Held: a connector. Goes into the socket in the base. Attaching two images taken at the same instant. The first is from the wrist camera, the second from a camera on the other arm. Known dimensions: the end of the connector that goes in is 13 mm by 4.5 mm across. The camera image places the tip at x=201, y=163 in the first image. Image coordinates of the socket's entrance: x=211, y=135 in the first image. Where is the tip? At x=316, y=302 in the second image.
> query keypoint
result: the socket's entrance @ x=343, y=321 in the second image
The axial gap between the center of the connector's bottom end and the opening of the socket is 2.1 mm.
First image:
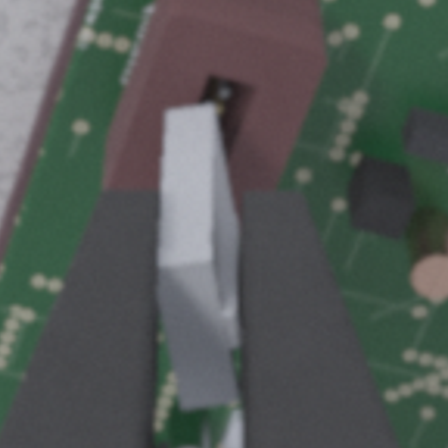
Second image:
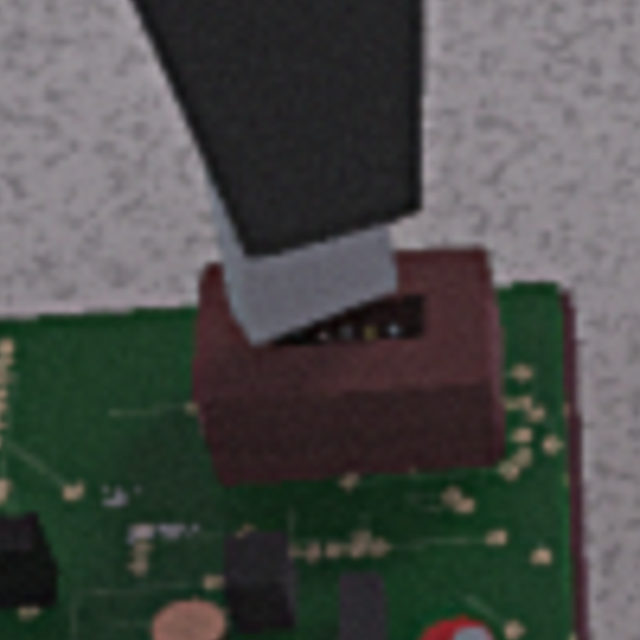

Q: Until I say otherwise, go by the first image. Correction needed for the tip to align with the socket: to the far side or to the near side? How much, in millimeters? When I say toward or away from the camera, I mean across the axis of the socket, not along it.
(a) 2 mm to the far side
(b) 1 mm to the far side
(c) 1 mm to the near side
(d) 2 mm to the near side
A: d
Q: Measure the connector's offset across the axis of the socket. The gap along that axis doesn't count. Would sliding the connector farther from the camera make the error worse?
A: Yes
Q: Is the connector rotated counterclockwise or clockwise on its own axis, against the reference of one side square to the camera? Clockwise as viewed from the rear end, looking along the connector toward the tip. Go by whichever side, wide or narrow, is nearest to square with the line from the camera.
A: counterclockwise
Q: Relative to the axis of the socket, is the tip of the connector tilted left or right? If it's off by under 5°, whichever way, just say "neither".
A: neither
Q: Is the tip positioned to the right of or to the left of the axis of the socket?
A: left
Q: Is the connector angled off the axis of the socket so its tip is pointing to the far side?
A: yes
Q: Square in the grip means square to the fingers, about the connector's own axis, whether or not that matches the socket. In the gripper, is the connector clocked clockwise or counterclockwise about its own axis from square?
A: counterclockwise
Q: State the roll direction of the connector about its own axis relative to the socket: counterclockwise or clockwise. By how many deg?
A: 27.3° counterclockwise
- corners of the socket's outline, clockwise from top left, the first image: x=208, y=73, x=257, y=86, x=214, y=195, x=167, y=183
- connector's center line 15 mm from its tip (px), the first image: x=198, y=261
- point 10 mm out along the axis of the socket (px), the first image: x=212, y=201
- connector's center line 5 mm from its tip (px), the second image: x=308, y=259
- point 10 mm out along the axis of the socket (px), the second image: x=324, y=238
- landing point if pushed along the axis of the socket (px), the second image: x=320, y=319
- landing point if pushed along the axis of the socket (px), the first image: x=201, y=150
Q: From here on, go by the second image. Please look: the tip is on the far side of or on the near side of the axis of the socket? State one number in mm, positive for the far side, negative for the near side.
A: 1
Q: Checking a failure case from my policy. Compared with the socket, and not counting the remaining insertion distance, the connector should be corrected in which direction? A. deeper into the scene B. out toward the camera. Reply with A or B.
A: B
